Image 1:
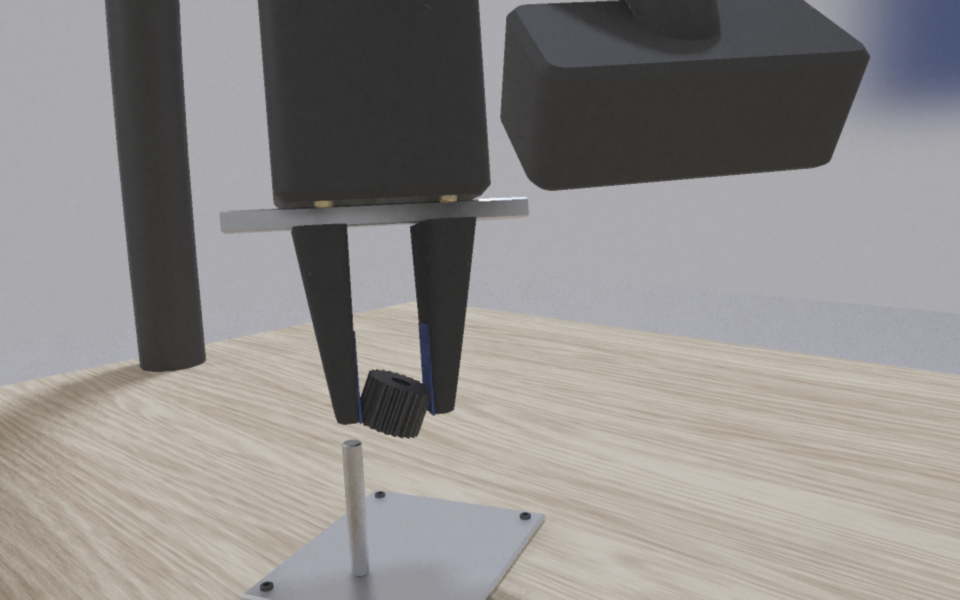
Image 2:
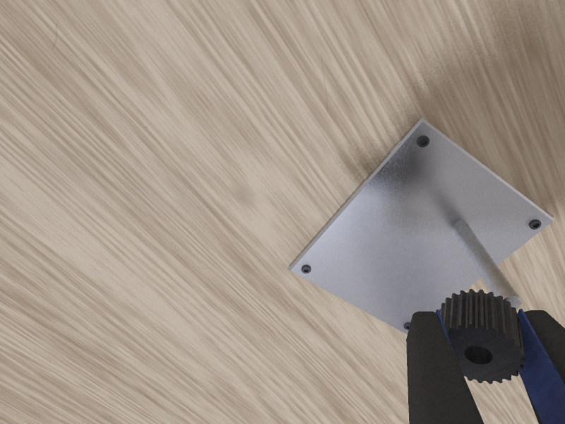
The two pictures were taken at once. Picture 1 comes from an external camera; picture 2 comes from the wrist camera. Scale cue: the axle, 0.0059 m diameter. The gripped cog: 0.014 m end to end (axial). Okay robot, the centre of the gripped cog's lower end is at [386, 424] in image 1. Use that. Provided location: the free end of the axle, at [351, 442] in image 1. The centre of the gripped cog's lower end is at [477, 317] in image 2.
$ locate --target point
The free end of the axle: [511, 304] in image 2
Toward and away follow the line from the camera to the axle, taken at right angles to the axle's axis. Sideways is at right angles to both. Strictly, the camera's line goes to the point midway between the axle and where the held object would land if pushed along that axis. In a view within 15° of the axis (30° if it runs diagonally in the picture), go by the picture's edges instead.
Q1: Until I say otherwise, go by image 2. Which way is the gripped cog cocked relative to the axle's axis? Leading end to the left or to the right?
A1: Right
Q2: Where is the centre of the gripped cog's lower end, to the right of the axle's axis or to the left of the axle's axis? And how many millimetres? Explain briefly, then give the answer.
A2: Leading end at [477, 317], axle at [511, 304]
Gap along the axis ≈ 3.8 mm
Pushed straight on, it lands at [472, 307]
Its miss has a component of 35.4 px to the left
Scale that way ≈ 3.75 px/mm
Offset = 35.4 / 3.75 = 9.4 mm
Answer: Left, 9.4 mm
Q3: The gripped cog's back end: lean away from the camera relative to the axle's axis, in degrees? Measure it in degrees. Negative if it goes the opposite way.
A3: -13
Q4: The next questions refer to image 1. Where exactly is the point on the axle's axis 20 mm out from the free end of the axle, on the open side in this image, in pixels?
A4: [347, 376]
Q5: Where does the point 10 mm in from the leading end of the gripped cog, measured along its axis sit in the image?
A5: [397, 393]
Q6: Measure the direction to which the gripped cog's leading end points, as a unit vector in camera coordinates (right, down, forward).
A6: [-0.33, 0.94, 0.10]
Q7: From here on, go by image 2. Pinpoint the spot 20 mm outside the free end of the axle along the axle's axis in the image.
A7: [552, 365]
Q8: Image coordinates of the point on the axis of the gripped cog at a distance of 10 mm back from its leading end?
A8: [478, 344]
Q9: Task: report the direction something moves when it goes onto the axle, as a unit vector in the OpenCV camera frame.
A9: [0.04, -0.52, 0.85]
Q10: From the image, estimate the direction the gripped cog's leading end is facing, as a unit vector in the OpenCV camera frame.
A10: [0.40, -0.47, 0.78]
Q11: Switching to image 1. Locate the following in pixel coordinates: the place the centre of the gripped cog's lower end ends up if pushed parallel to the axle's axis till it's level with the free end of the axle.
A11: [387, 436]
